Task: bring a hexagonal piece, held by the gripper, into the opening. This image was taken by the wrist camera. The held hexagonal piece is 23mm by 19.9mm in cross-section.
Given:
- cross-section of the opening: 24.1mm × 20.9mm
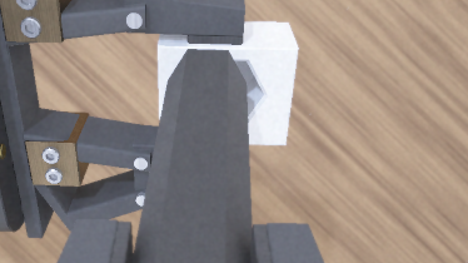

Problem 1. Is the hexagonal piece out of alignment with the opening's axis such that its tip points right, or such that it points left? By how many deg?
right, 3°
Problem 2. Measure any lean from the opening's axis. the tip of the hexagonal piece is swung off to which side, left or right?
right
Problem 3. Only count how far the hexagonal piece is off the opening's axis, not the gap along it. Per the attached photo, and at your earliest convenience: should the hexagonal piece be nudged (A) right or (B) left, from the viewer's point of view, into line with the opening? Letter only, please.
A
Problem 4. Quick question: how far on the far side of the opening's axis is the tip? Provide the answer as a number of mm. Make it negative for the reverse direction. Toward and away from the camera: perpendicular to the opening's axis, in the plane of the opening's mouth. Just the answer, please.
-6.1
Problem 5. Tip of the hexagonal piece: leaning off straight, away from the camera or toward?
Toward
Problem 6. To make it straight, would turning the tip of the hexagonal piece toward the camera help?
No
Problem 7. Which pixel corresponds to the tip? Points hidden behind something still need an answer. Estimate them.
(207, 80)
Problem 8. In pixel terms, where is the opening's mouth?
(224, 95)
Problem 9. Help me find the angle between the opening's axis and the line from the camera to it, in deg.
26°
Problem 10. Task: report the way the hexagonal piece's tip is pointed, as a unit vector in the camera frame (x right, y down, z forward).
[0.07, -0.62, 0.78]
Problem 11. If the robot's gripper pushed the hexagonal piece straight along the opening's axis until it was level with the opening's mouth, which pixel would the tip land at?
(206, 77)
